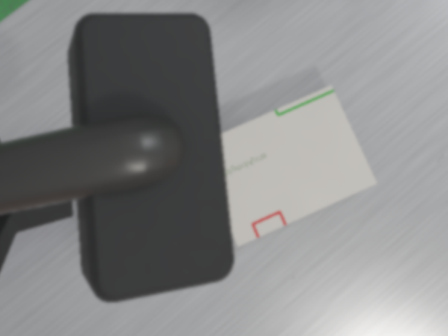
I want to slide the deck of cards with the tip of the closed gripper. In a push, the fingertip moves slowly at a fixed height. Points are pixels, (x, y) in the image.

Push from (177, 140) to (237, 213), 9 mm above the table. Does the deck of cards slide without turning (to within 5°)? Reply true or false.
false
